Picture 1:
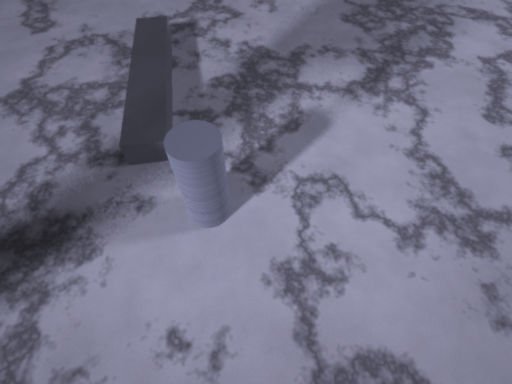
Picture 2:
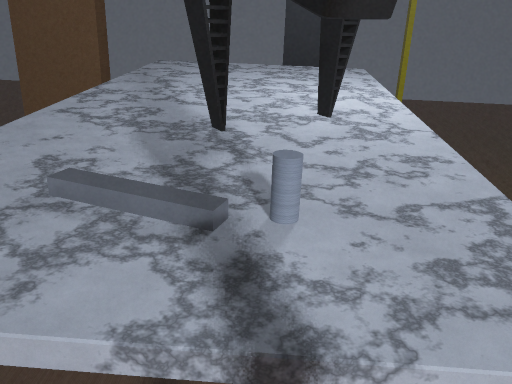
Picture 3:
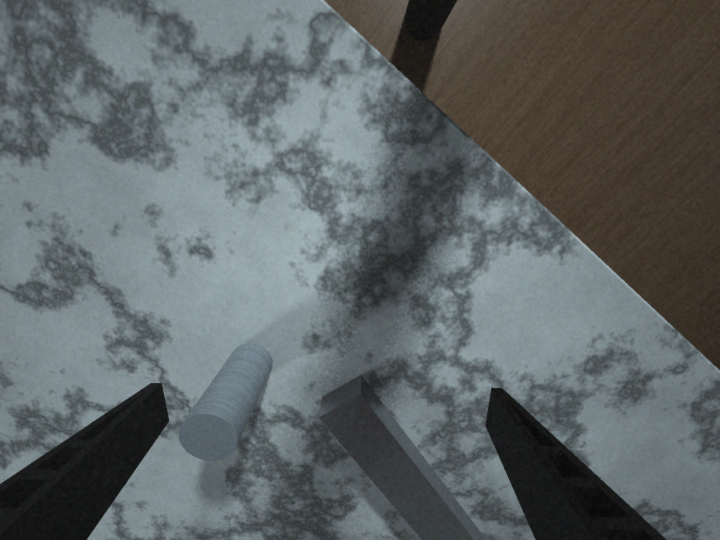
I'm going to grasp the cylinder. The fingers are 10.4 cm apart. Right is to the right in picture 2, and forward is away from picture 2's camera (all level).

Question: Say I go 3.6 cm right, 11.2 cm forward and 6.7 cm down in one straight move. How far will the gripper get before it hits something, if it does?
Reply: All the way
